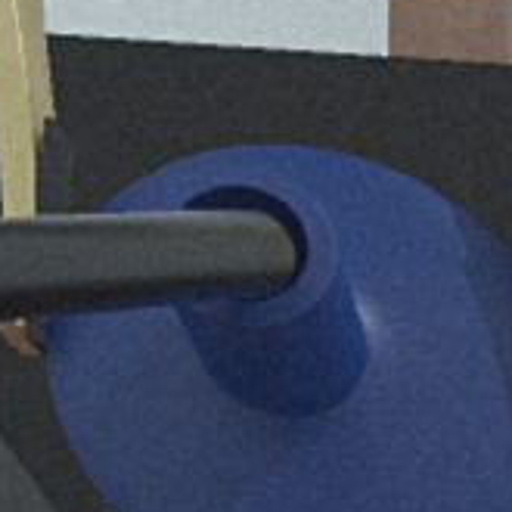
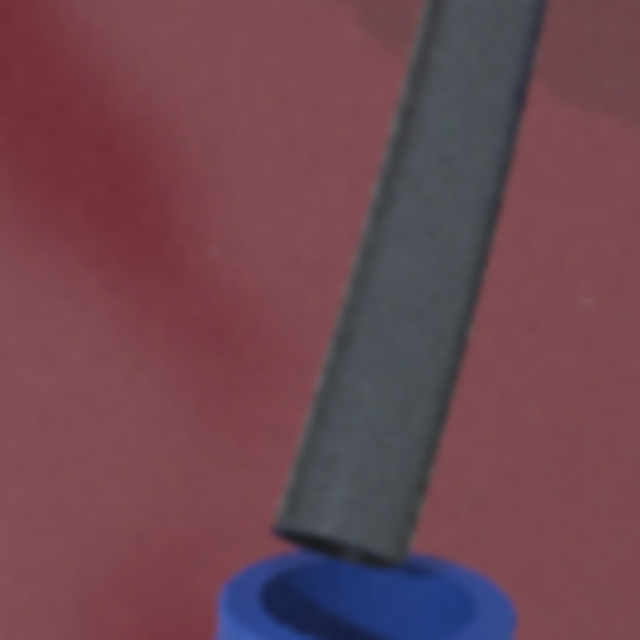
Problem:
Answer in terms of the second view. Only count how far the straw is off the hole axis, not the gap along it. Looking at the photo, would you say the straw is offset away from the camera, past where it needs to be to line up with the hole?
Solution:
Yes
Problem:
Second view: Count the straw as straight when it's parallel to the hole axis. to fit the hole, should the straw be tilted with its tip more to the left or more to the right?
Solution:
right
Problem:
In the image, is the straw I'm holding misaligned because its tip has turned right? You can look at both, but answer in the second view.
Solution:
No
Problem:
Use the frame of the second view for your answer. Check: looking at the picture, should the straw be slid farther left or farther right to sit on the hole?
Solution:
Farther right
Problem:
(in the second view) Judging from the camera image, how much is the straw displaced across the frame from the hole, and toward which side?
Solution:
2.5 mm toward the left
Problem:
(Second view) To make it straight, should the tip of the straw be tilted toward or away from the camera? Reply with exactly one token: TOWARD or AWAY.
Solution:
AWAY
